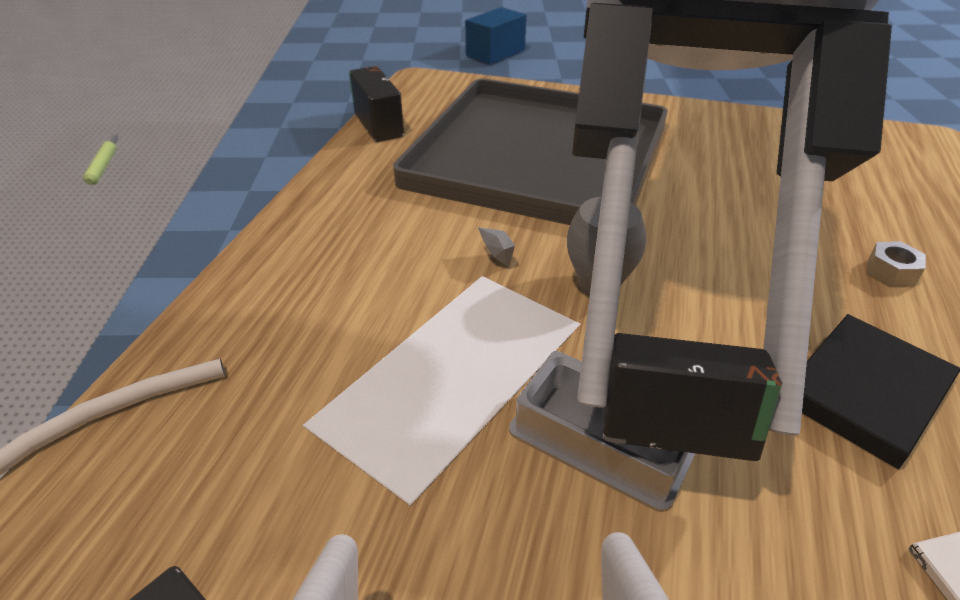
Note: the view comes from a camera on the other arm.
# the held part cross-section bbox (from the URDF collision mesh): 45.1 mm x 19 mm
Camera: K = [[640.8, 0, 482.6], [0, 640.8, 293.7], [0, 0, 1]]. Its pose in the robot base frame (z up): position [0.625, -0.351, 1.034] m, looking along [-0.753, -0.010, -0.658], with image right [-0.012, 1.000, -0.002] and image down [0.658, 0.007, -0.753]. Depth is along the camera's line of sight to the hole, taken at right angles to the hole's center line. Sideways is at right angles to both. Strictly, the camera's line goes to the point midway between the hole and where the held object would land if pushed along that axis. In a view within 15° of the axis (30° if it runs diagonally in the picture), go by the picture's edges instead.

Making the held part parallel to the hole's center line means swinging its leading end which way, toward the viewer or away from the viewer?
away
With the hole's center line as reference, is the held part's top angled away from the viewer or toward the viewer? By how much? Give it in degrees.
15° away
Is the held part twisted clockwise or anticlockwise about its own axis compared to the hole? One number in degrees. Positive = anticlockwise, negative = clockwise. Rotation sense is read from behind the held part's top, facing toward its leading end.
+23
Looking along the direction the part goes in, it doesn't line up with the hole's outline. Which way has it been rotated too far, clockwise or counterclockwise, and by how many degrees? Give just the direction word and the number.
counterclockwise 23
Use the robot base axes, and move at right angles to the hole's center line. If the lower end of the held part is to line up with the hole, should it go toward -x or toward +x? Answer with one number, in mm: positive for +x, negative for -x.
-13.0
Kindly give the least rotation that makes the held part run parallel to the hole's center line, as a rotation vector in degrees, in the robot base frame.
[2, 15, 0]
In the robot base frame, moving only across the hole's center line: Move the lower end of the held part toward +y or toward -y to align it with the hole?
-y
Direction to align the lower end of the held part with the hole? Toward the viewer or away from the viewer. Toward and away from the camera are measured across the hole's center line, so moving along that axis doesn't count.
away
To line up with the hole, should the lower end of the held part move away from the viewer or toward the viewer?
away
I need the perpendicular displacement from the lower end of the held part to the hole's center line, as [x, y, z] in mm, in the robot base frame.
[-13.0, -18.7, 0.0]
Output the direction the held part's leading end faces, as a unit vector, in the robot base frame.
[0.26, -0.04, -0.97]
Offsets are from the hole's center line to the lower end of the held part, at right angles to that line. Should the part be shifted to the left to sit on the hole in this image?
Yes
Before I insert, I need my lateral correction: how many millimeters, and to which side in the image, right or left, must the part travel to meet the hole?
22.1 mm, left
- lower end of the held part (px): (677, 433)
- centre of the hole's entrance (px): (607, 406)
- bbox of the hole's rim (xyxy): [529, 358, 688, 463]
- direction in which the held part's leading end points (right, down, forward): [-0.04, 0.90, 0.44]
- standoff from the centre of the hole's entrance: 3.9 mm
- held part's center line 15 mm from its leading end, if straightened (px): (687, 401)
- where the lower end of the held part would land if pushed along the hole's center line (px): (674, 440)
